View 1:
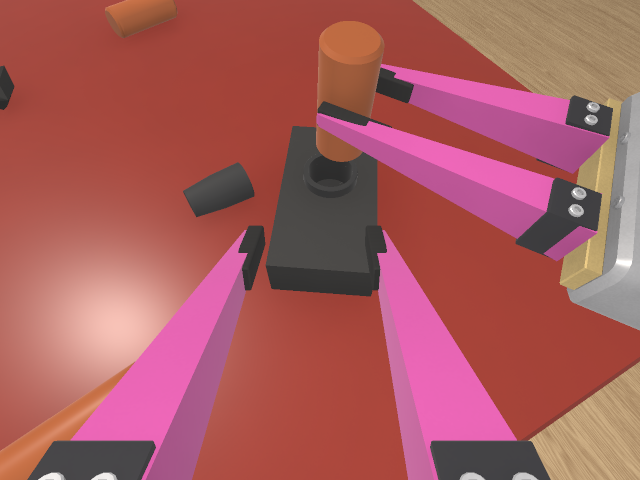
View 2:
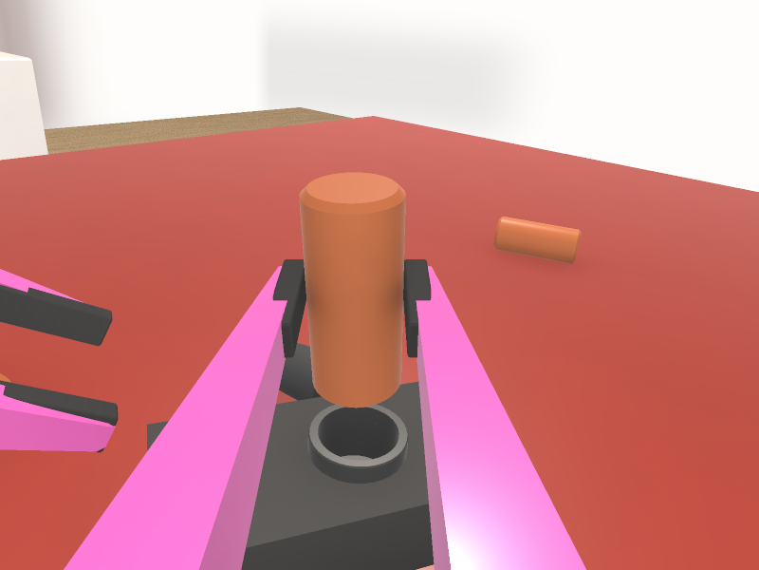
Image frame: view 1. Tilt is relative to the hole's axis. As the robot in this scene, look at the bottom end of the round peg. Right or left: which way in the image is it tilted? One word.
left
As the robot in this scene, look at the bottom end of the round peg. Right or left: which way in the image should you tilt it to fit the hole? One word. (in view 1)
right
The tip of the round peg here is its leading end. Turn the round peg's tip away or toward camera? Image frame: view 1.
toward
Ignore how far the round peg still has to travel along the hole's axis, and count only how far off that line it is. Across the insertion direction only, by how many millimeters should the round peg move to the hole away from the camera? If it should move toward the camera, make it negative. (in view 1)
+3.6 mm
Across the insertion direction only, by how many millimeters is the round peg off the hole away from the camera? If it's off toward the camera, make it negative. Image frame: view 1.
-3.6 mm
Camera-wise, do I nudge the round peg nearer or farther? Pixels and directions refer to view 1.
farther
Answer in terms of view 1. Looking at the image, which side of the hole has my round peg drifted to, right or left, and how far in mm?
Right, 4.7 mm
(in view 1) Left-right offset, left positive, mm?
-4.7 mm
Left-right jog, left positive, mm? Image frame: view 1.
4.7 mm
